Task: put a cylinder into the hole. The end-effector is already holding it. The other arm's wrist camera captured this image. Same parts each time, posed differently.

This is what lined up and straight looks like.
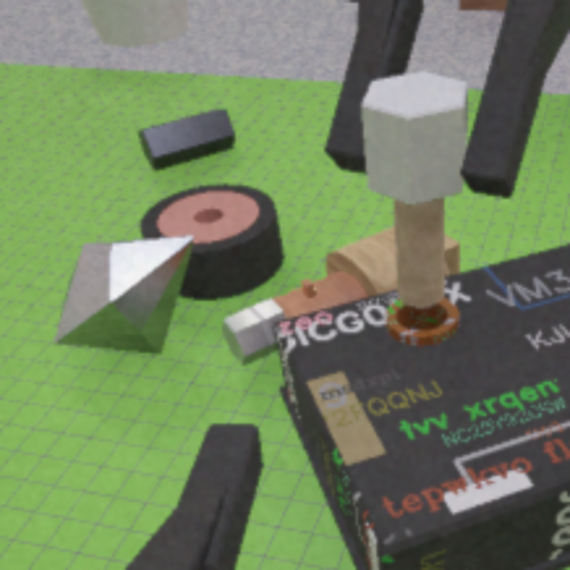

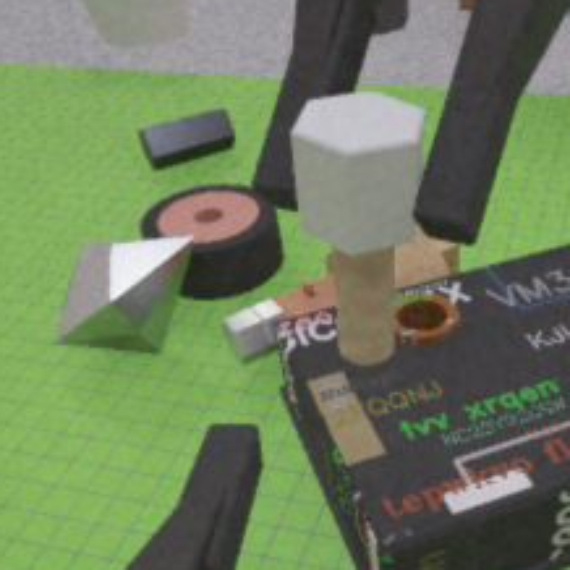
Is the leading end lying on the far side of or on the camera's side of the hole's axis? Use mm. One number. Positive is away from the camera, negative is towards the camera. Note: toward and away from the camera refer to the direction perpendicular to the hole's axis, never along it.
-27.9

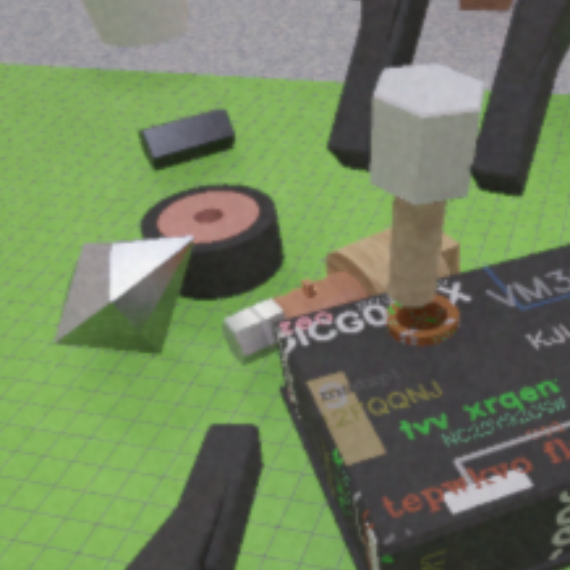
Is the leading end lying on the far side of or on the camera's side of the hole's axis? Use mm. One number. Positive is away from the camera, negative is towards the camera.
-4.3

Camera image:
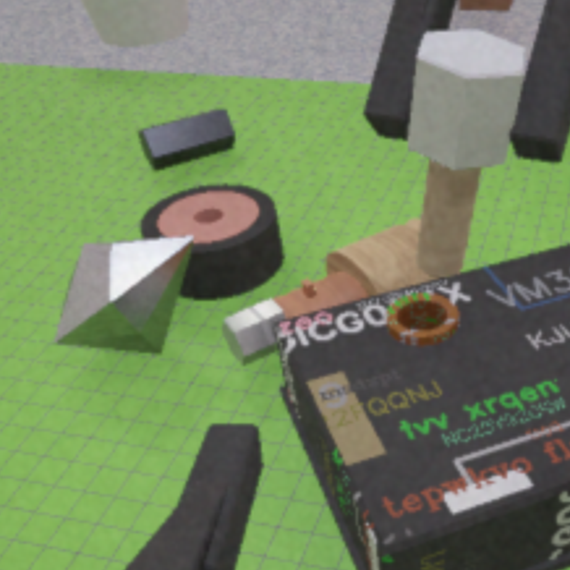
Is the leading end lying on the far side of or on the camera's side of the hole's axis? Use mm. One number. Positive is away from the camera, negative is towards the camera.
0.3

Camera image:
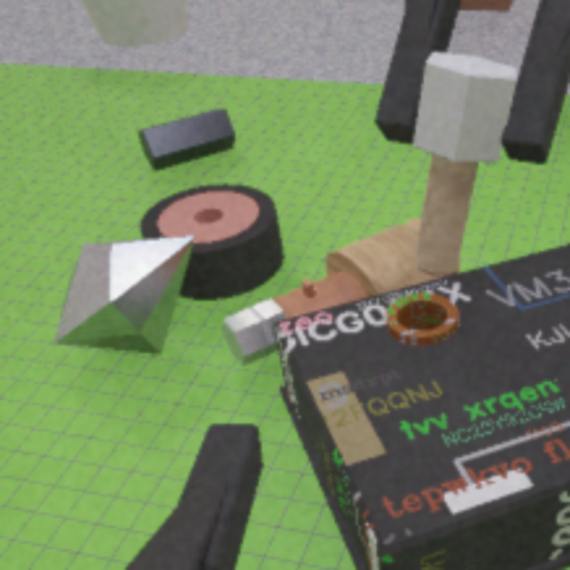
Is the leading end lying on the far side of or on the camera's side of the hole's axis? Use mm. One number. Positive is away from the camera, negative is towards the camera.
13.9

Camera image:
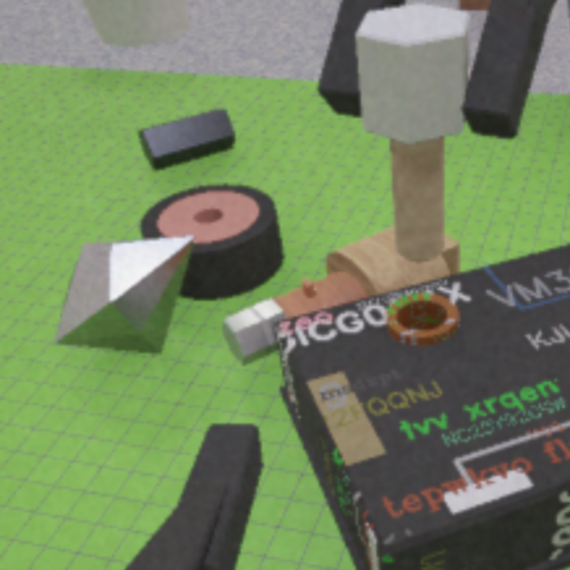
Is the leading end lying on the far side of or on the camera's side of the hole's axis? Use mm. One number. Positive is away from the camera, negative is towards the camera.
0.0
